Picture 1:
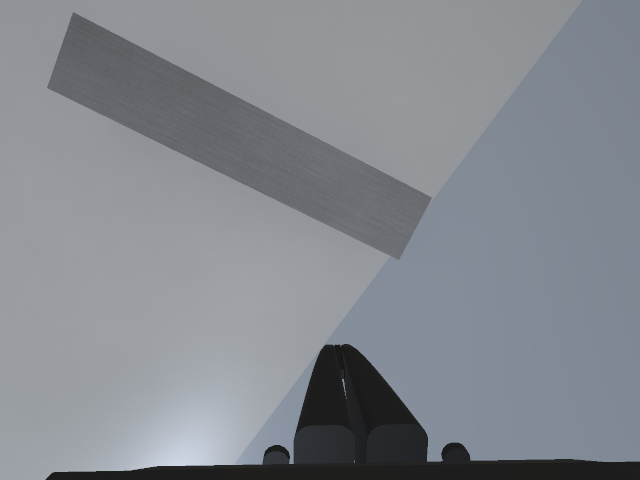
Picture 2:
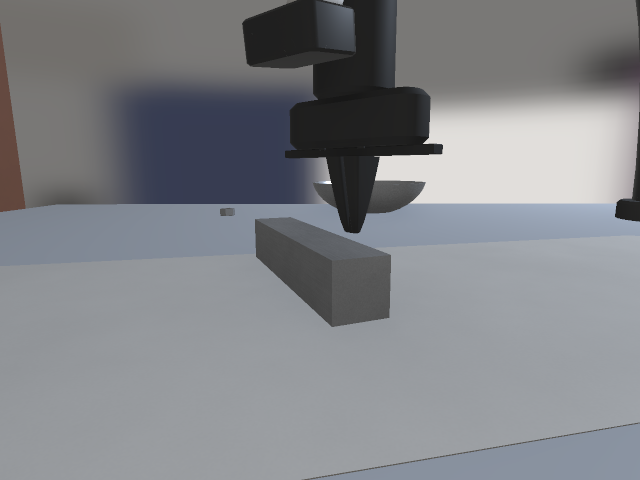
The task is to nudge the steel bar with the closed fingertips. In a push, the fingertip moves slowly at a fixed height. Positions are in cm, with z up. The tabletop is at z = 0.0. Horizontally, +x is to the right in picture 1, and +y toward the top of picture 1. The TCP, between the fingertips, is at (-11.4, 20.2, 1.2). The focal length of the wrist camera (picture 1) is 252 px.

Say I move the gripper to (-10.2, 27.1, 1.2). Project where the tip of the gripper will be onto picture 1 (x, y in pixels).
(368, 186)

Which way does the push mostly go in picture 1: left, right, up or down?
up

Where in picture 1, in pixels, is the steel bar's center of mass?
(256, 153)

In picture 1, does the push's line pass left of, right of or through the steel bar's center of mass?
Right of it

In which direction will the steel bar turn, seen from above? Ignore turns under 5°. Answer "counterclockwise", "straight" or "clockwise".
counterclockwise
